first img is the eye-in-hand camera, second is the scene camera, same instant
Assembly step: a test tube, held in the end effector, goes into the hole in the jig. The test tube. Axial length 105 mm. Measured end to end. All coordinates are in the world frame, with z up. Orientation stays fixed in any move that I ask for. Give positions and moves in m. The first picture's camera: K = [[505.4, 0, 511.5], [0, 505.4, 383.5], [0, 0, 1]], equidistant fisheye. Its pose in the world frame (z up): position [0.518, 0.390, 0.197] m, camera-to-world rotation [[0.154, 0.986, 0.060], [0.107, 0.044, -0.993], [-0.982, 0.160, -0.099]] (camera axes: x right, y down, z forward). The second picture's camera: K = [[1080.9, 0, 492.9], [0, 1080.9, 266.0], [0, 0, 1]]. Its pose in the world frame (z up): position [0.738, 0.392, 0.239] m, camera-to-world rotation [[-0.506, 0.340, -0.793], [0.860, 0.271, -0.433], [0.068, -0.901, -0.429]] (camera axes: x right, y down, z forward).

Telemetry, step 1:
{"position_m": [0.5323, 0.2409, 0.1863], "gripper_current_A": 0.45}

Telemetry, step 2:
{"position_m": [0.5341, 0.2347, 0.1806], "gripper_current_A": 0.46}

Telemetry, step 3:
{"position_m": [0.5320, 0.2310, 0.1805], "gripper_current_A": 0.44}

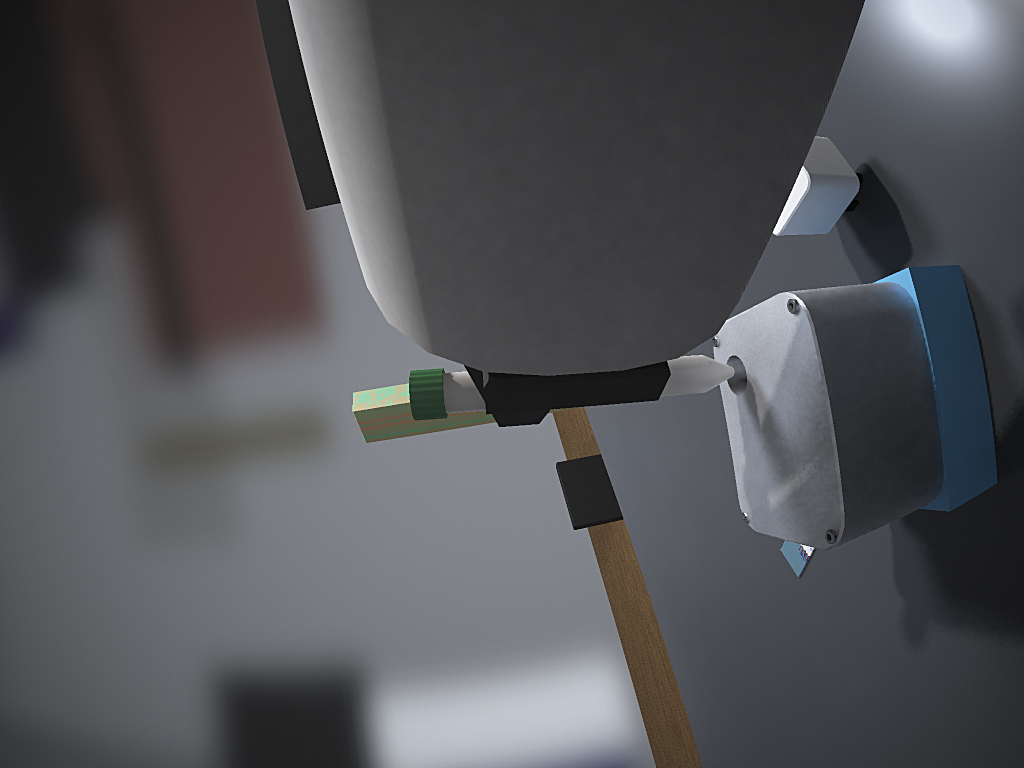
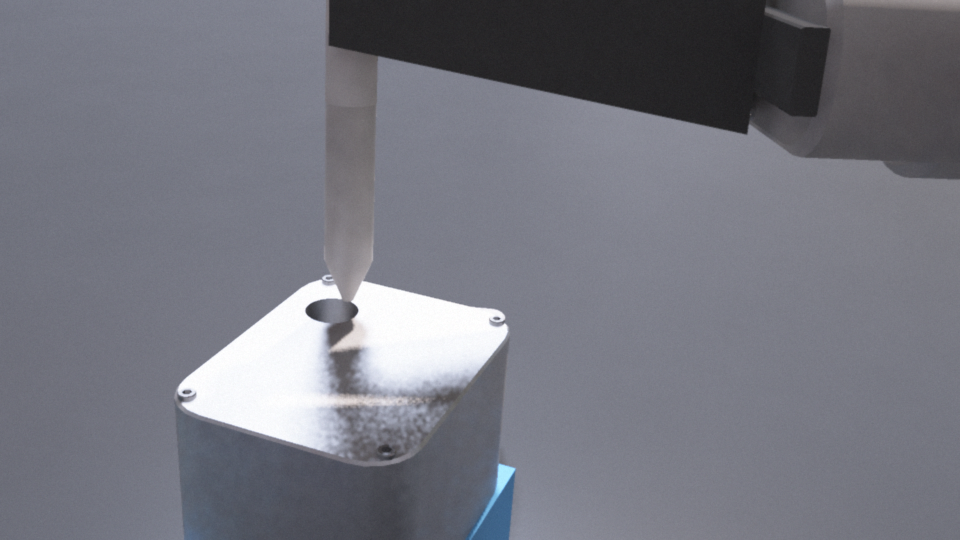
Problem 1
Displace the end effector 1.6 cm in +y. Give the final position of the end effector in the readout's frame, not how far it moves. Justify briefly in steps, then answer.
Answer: Now at [0.5320, 0.2310, 0.1805]
Move by [0.0000, 0.0160, 0.0000]
x: 0.5320 + 0.0000 = 0.5320
y: 0.2310 + 0.0160 = 0.2470
z: 0.1805 + 0.0000 = 0.1805
Final answer: [0.5320, 0.2470, 0.1805]
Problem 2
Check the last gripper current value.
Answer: 0.44 A
